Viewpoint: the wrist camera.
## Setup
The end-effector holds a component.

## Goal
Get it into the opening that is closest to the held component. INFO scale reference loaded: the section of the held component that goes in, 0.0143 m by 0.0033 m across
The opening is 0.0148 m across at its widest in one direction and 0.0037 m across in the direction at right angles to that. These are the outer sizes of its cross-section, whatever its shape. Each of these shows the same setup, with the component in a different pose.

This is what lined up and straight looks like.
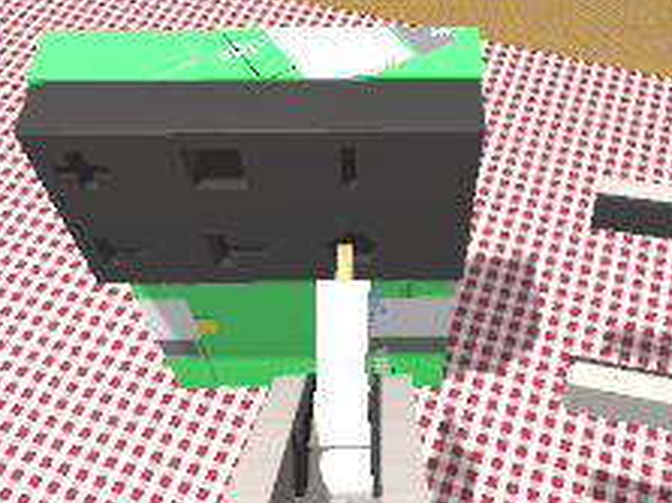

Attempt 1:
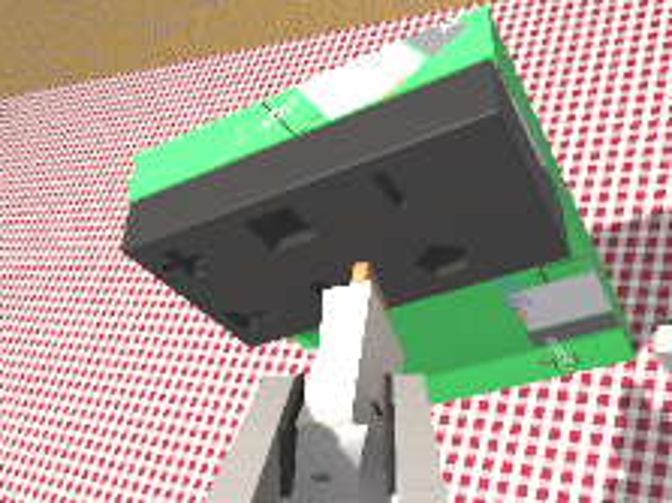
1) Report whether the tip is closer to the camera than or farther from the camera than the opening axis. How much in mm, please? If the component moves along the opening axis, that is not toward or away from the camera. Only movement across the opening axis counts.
farther, 2.6 mm

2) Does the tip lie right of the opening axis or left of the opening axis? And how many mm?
left, 5.3 mm

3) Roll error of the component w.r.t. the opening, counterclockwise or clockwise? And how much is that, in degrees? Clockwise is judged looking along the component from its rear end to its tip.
clockwise, 7.9°

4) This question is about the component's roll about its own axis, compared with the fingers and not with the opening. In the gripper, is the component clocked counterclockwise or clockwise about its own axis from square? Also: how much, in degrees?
counterclockwise, 18.3°

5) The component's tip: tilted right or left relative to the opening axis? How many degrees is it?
right, 5.6°

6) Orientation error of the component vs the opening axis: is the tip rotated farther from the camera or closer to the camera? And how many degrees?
farther, 12.6°
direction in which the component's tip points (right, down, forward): [0.09, -0.70, 0.71]

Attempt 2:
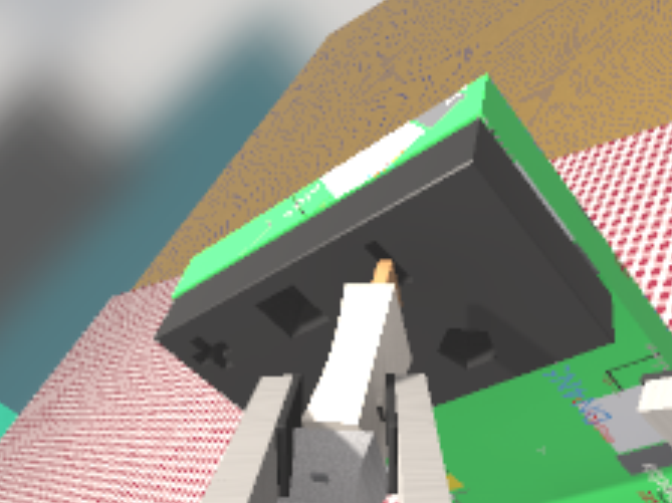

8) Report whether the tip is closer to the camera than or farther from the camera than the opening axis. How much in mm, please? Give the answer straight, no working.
farther, 0.4 mm

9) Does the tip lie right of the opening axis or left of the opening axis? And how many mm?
right, 1.6 mm

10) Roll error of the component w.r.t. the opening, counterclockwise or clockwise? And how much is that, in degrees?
clockwise, 28.9°

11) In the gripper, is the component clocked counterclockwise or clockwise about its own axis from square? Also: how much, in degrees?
counterclockwise, 10.3°

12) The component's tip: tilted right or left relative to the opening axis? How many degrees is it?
right, 0.5°

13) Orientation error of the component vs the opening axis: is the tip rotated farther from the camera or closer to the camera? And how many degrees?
closer, 2.1°
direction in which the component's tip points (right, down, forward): [0.19, -0.71, 0.68]

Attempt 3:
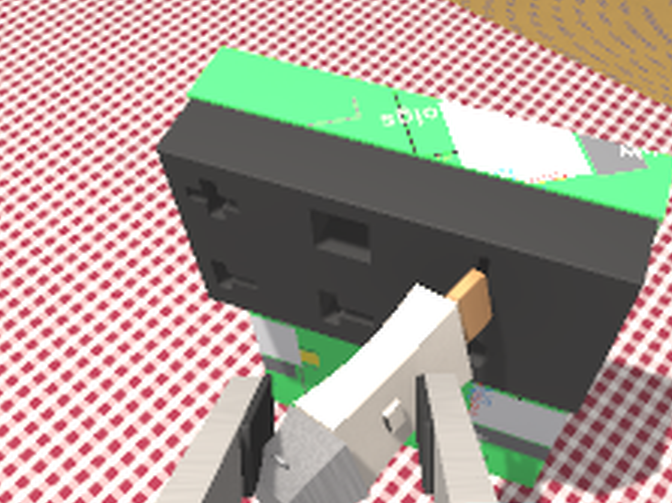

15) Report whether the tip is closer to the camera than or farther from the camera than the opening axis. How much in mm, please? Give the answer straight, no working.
farther, 1.2 mm

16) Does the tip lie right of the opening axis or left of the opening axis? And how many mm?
right, 2.3 mm

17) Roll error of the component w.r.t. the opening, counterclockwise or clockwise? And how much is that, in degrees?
counterclockwise, 16.6°

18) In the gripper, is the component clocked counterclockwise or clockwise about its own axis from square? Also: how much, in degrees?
counterclockwise, 16.6°

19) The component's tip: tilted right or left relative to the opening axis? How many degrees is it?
right, 21.1°

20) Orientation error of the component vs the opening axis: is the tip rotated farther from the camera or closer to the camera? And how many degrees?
closer, 2.0°
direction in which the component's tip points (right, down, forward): [0.66, -0.63, 0.41]

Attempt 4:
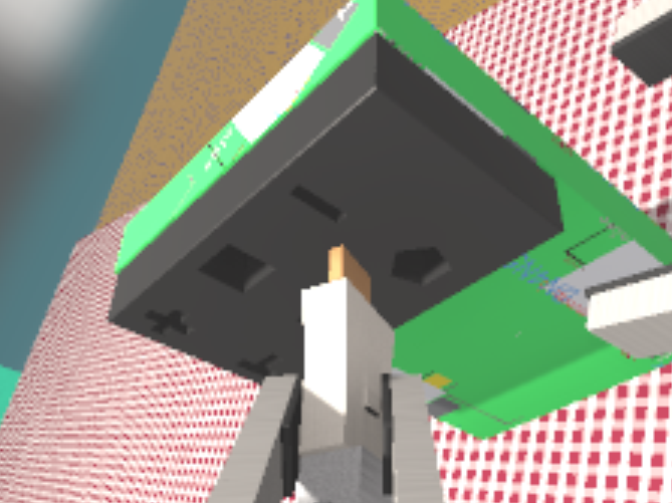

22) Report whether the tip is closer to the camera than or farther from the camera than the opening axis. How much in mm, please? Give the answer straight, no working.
farther, 6.6 mm

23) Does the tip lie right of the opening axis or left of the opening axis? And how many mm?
right, 8.0 mm

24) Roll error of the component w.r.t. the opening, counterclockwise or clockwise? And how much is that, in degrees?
clockwise, 21.2°

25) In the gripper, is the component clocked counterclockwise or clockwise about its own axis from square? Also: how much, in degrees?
counterclockwise, 25.2°

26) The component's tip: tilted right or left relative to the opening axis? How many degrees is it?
left, 0.7°

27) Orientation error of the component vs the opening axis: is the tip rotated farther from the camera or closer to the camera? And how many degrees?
closer, 2.3°
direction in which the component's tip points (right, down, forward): [-0.01, -0.84, 0.54]

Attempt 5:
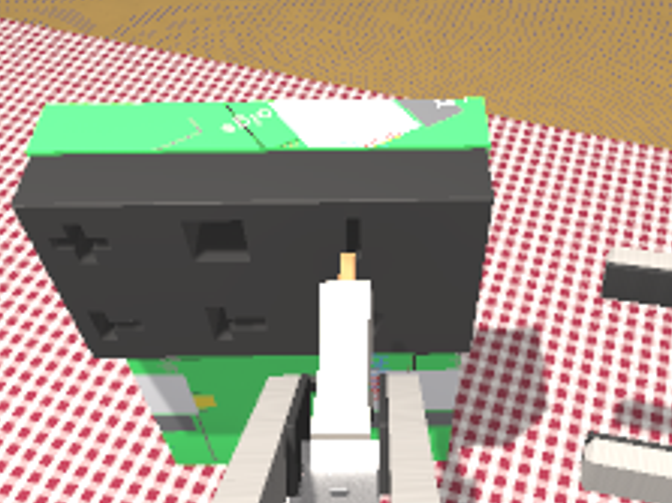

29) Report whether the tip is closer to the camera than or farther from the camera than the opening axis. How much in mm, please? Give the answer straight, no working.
closer, 1.3 mm

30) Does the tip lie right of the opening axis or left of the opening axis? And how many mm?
left, 0.9 mm

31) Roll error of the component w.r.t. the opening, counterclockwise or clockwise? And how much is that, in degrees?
0.0°

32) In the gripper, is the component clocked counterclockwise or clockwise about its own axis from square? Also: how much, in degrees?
0.0°

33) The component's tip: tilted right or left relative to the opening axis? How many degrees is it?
right, 0.8°

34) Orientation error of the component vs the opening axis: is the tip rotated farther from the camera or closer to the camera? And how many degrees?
farther, 0.7°
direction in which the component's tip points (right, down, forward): [-0.01, -0.78, 0.63]

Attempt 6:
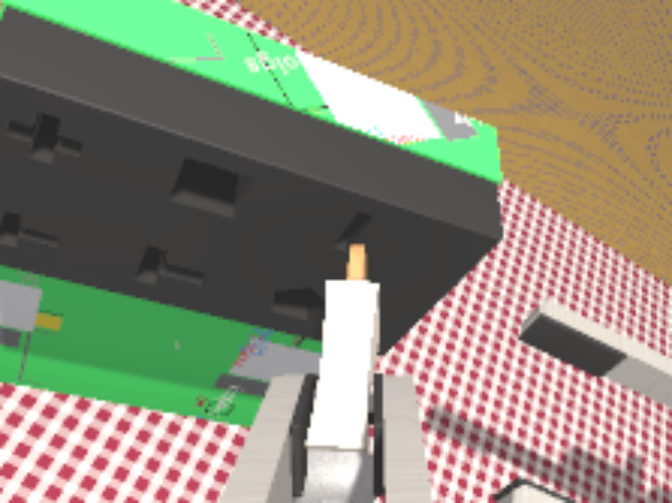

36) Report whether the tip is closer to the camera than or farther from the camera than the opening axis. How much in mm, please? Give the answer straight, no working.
farther, 3.0 mm

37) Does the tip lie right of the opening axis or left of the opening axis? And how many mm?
right, 1.6 mm

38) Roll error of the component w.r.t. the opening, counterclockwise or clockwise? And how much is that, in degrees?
counterclockwise, 27.0°

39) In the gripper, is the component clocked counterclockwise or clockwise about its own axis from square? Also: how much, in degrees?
0.0°

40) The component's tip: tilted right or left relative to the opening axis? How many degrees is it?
right, 4.1°

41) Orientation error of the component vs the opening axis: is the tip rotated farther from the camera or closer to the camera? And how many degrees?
closer, 0.5°
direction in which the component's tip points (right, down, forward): [0.06, -0.84, 0.53]

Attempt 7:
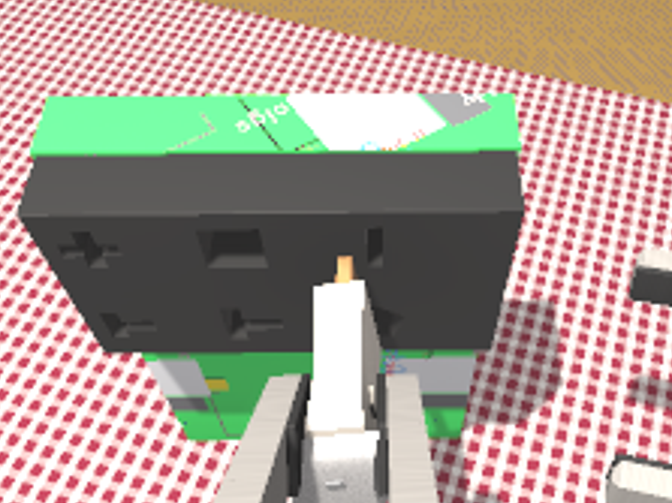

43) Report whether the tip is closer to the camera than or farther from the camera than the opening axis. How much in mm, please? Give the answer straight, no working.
farther, 4.8 mm

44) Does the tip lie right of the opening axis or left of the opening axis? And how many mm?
left, 5.8 mm

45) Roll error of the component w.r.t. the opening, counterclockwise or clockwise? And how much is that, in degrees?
counterclockwise, 8.8°

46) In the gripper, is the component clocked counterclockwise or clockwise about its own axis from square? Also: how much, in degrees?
counterclockwise, 8.8°

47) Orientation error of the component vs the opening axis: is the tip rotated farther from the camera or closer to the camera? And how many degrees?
farther, 9.1°
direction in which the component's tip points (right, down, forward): [-0.01, -0.74, 0.67]
